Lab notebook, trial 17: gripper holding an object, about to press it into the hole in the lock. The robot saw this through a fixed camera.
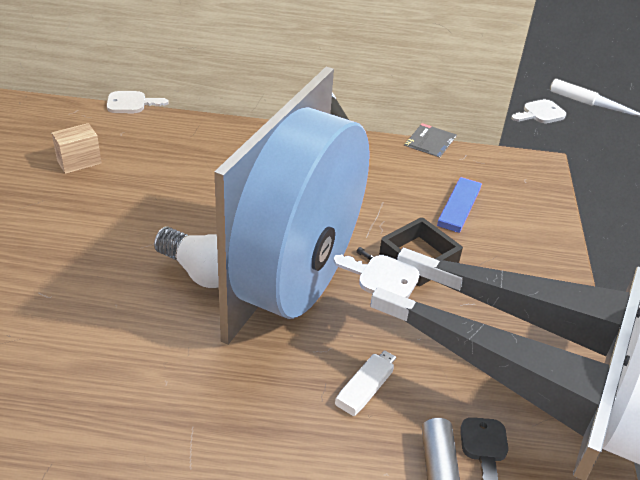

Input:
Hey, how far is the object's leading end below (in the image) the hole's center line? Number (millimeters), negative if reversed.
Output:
2.6
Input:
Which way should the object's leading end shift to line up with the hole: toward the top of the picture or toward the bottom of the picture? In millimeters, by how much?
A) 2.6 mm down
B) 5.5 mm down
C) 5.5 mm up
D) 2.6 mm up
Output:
D
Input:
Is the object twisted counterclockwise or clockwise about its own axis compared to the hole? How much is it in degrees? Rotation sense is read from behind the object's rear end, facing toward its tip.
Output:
Can't tell exactly from this view: probably between 18.0 degrees clockwise and 12.0 degrees counterclockwise. I'd look again from closer, or from another side.
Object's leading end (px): (334, 258)
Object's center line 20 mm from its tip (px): (368, 270)
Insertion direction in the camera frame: [-0.89, -0.33, 0.30]
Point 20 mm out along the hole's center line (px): (358, 261)
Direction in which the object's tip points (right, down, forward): [-0.90, -0.33, 0.29]
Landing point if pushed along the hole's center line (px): (323, 254)
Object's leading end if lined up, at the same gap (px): (336, 253)
